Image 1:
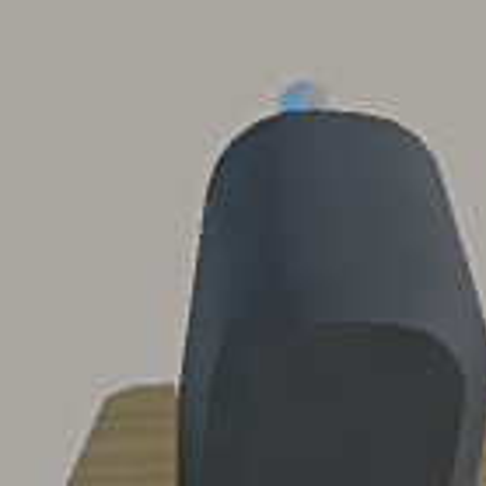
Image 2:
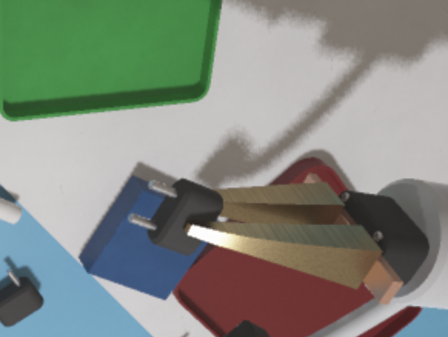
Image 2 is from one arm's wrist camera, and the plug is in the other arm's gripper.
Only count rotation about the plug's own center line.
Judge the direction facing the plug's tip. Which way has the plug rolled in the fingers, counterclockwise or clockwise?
counterclockwise

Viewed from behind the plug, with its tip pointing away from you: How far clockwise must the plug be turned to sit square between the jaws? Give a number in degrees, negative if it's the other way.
-7

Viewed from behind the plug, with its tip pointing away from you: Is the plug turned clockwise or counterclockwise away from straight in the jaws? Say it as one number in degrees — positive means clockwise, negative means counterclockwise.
7
